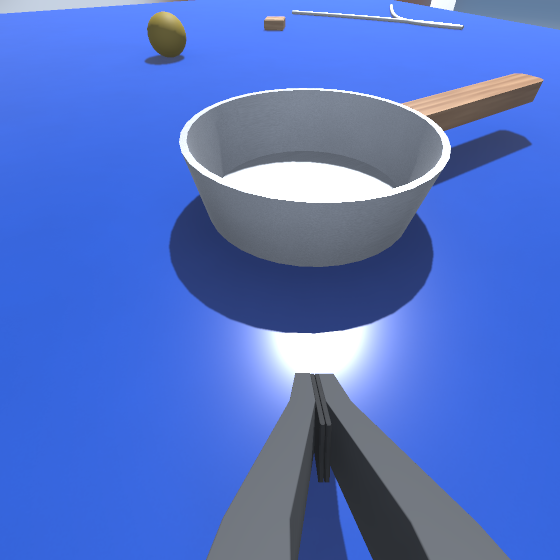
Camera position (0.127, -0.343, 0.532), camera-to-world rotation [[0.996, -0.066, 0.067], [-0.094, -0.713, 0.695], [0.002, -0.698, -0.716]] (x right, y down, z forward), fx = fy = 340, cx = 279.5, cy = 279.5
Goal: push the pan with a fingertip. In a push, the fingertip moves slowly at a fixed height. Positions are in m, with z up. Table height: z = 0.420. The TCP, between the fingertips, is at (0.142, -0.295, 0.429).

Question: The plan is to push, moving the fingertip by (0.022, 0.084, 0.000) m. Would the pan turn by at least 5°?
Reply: No
